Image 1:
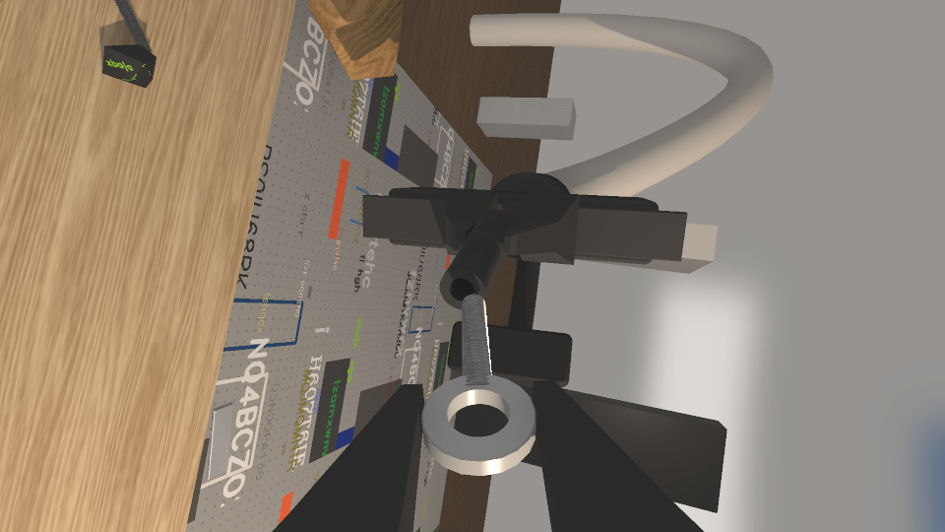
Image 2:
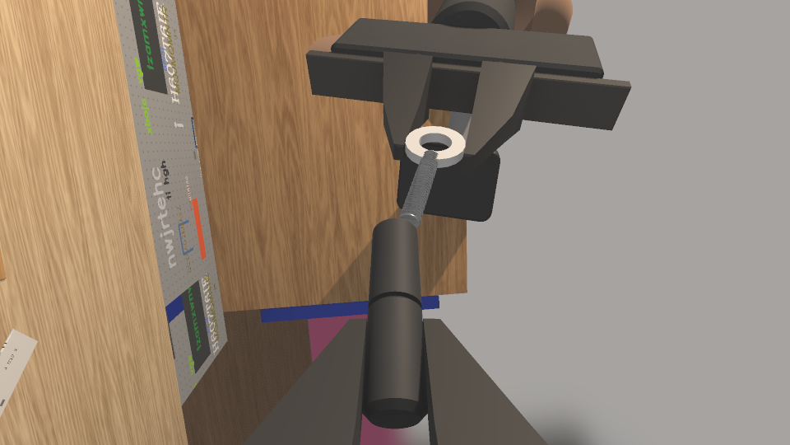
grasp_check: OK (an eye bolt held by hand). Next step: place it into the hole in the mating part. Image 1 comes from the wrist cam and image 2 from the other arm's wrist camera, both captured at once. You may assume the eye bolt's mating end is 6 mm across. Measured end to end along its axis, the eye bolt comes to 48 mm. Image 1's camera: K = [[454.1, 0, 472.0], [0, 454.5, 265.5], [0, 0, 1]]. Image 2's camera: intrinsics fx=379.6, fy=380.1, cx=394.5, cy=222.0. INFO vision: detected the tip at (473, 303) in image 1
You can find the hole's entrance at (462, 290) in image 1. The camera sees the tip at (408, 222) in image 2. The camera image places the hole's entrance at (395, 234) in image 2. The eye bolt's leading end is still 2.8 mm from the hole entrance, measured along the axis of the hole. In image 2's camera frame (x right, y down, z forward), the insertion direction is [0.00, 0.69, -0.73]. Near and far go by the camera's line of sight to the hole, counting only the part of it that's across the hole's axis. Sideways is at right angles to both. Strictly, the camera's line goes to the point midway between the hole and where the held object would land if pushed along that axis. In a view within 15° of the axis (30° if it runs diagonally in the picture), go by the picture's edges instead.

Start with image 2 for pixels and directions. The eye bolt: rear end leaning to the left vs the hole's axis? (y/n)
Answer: No

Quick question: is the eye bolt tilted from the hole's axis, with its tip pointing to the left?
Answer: Yes

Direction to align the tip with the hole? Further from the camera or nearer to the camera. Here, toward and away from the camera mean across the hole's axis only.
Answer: Further

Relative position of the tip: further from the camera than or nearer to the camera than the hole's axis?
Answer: Nearer

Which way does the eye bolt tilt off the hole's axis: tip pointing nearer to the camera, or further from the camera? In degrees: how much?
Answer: 0.7 degrees further

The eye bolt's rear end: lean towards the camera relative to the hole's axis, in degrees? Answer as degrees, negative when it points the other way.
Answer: 0.7
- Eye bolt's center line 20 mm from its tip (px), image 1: (475, 354)
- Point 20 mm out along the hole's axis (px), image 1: (438, 335)
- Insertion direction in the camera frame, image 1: [0.24, -0.44, 0.87]
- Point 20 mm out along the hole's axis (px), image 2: (395, 188)
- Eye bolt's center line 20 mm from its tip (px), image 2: (424, 177)
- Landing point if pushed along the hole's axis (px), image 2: (408, 229)
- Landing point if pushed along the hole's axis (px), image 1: (476, 298)
